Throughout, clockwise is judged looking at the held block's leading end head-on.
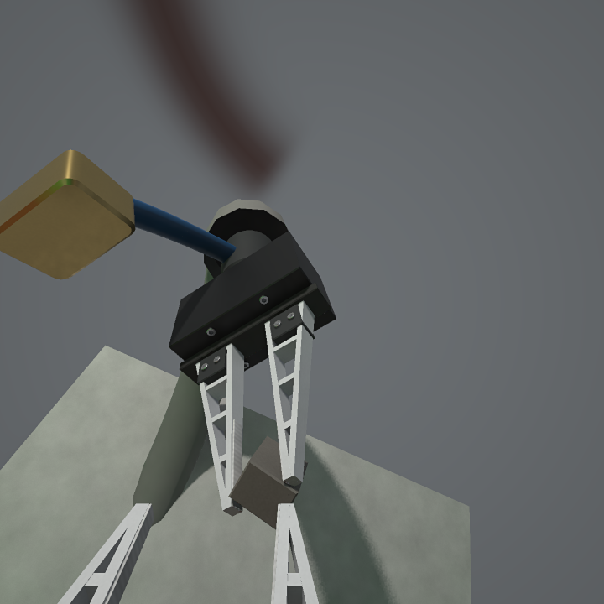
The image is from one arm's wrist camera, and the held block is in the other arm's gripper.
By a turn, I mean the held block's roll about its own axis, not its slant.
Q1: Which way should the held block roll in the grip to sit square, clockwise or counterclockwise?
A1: Clockwise
